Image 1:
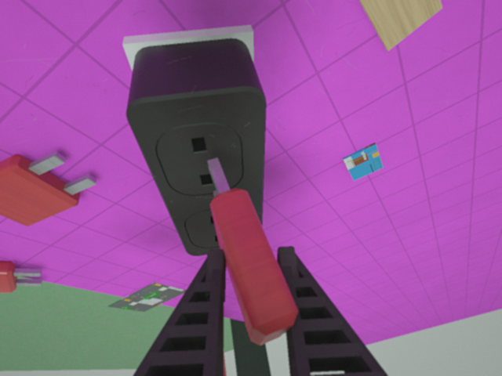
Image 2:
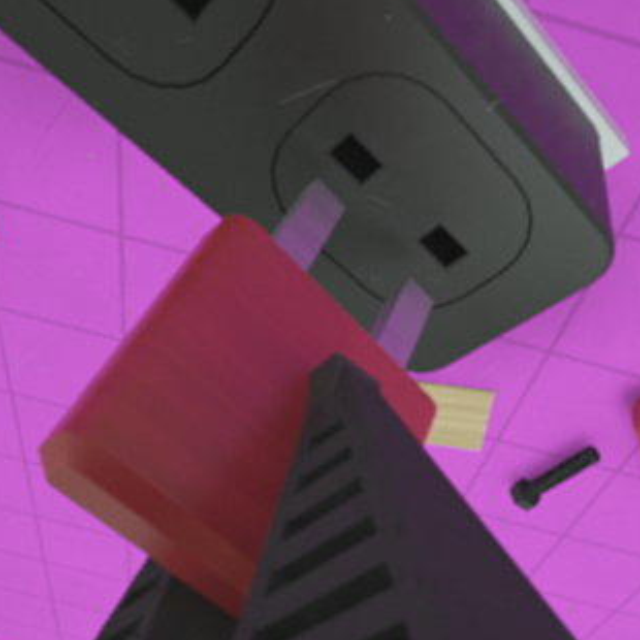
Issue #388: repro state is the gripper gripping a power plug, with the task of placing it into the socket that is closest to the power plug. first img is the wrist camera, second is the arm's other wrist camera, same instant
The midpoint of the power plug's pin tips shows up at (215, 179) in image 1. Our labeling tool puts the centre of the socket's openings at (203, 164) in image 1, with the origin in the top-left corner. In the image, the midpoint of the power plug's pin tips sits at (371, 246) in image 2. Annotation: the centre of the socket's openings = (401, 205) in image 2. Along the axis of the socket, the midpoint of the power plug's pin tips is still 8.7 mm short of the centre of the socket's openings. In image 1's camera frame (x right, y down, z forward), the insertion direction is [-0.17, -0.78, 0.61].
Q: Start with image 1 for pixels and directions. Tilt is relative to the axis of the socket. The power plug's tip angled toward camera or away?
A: toward
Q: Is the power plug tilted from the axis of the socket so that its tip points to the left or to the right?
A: left
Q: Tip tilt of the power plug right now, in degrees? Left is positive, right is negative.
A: +10.8°
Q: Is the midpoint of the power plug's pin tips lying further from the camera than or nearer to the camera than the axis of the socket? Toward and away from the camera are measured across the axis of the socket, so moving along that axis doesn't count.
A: further
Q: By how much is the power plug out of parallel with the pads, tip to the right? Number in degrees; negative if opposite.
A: -18.0
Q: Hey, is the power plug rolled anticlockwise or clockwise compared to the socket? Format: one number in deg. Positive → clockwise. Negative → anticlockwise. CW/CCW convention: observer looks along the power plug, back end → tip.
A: 0.0
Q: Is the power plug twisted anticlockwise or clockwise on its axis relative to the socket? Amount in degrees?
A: 0.0°
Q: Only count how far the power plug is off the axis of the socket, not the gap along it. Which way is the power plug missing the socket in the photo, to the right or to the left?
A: It's missing it to the right.
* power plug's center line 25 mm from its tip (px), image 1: (234, 230)
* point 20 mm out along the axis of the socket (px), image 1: (206, 200)
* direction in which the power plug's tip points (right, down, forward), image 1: [-0.35, -0.80, 0.49]
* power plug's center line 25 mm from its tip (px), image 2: (314, 349)
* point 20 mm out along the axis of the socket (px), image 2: (386, 277)
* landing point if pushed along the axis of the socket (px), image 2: (378, 217)
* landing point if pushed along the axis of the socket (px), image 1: (213, 164)
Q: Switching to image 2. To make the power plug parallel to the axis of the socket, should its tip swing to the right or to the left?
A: left
